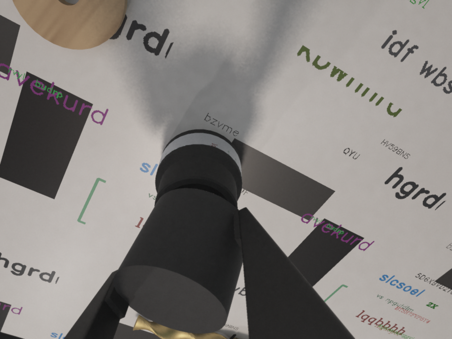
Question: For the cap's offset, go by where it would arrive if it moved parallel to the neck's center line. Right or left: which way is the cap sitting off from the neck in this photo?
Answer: right
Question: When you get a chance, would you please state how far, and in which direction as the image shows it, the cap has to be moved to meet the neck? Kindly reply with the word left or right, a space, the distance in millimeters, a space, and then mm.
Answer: left 2.6 mm
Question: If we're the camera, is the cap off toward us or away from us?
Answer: toward us
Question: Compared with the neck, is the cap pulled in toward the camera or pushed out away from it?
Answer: Pulled in
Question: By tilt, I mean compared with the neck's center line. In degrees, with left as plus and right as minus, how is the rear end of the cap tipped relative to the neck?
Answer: +15°
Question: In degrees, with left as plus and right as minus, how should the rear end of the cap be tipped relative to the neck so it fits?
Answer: -15°
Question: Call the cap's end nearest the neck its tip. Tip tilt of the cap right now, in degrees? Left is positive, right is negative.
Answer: -15°
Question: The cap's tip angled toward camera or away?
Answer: toward
